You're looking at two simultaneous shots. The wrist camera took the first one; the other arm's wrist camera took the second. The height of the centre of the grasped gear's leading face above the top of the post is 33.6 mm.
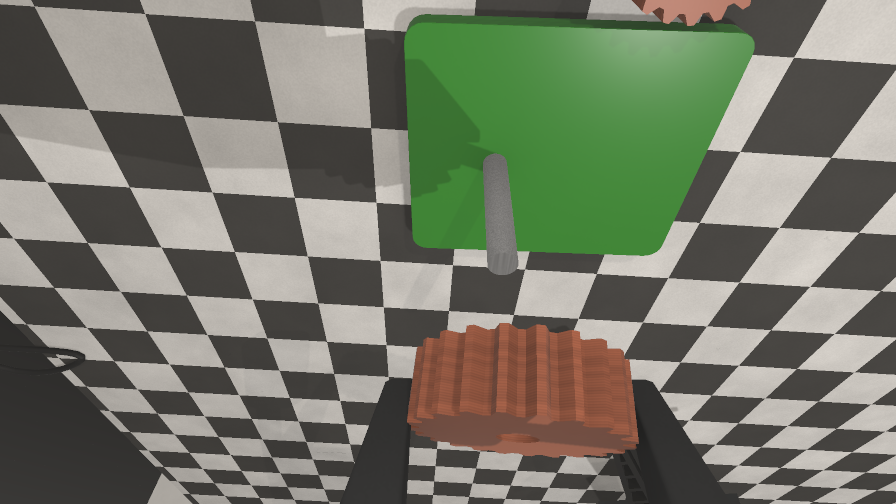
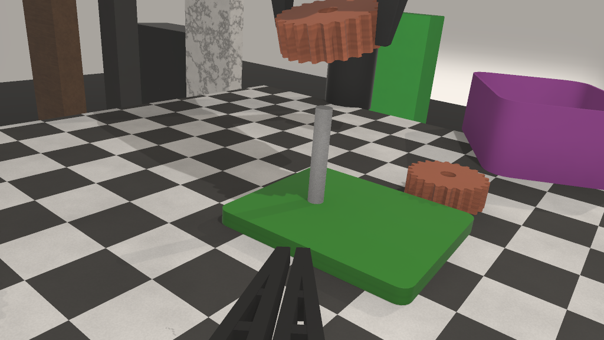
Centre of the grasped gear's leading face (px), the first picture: (518, 363)
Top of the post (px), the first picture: (502, 264)
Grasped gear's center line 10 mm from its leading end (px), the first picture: (518, 403)
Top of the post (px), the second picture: (324, 107)
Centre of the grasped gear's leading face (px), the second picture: (331, 45)
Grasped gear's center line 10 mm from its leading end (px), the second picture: (329, 26)
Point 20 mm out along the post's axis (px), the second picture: (327, 71)
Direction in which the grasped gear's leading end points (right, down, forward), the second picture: [0.13, 0.85, 0.52]
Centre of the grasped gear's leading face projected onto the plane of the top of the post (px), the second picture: (325, 109)
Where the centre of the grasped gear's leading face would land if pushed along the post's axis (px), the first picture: (509, 270)

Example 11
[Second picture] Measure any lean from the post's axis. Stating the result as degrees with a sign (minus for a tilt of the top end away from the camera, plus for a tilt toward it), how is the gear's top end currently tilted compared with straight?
+11.1°

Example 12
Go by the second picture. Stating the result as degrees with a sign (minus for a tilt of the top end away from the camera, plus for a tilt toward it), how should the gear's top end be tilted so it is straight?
-11.1°

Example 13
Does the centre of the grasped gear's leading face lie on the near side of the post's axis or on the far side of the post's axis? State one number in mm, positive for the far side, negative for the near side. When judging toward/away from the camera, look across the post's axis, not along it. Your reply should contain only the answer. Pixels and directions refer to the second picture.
-3.5

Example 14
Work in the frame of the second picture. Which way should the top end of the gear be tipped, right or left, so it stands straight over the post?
It should be tipped right.

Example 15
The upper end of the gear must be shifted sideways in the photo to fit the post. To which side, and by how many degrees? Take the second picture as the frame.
Right, 11.1°
